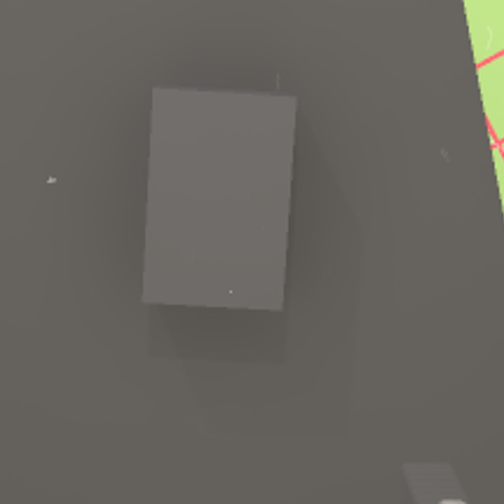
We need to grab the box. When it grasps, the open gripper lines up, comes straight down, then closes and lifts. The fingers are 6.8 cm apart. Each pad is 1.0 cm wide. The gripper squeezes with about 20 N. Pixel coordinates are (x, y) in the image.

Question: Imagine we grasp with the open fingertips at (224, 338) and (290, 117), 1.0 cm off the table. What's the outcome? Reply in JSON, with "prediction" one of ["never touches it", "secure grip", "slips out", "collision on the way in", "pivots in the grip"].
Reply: {"prediction": "collision on the way in"}
